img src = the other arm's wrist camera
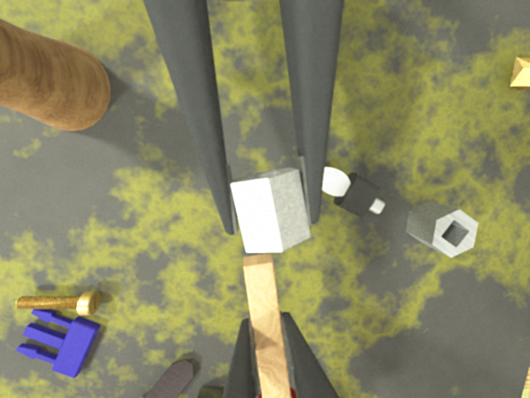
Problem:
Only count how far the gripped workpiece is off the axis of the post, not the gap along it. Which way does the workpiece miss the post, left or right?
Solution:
right
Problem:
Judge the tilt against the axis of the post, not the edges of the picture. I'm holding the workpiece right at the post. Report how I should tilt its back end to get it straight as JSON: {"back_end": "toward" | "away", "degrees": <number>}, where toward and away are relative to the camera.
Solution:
{"back_end": "away", "degrees": 4}
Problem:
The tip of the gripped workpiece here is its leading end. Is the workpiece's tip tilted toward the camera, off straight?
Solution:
No.
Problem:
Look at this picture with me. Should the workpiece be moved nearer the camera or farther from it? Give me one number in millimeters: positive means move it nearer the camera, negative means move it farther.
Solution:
-4 mm
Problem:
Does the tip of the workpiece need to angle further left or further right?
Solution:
Further left
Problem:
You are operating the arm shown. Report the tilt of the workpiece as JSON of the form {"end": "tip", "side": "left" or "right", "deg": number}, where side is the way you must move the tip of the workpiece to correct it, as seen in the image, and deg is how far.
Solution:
{"end": "tip", "side": "left", "deg": 4}
